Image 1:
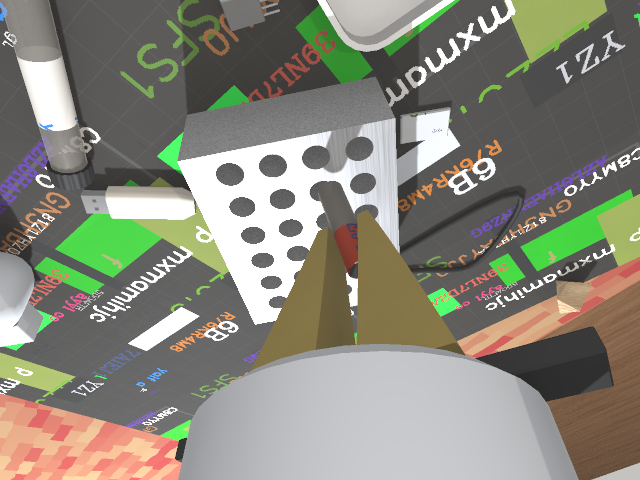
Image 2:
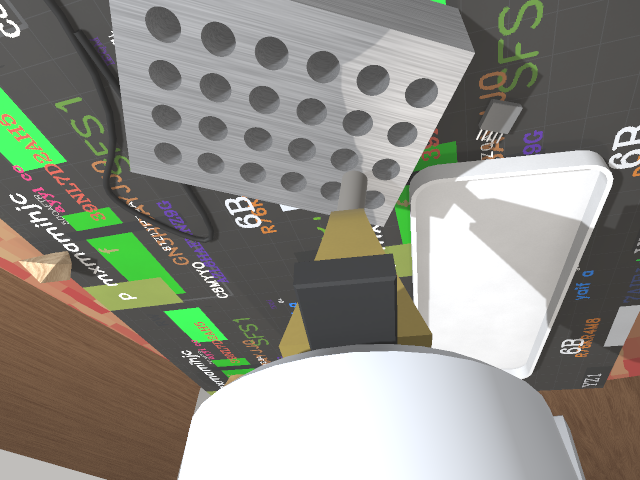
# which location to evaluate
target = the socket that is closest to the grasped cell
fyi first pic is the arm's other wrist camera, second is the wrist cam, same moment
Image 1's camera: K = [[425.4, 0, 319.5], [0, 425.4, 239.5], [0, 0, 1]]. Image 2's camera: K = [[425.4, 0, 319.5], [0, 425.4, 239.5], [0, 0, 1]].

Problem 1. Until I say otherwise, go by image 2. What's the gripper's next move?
Tilt the grasped cell's back end 5 degrees right and 6 degrees towards the camera, pivoting on its tip. Shift the grasped cell 4.4 mm left and 4.4 mm towards the camera. Then slide it straight in.
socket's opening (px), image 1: (322, 191)
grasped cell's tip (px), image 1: (329, 190)
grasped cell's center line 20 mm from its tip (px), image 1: (343, 222)
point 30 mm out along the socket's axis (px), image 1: (331, 239)
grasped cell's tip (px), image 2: (354, 179)
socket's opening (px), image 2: (344, 159)
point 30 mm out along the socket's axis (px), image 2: (342, 211)
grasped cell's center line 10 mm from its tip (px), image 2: (352, 197)
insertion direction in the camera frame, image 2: [0.06, -0.75, 0.66]
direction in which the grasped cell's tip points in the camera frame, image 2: [0.14, -0.81, 0.57]
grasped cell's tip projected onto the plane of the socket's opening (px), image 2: (355, 168)
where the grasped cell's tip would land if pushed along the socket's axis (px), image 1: (327, 180)
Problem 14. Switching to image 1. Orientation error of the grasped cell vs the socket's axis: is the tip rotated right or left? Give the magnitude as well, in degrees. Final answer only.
left, 7 degrees
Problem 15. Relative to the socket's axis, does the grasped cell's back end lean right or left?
right
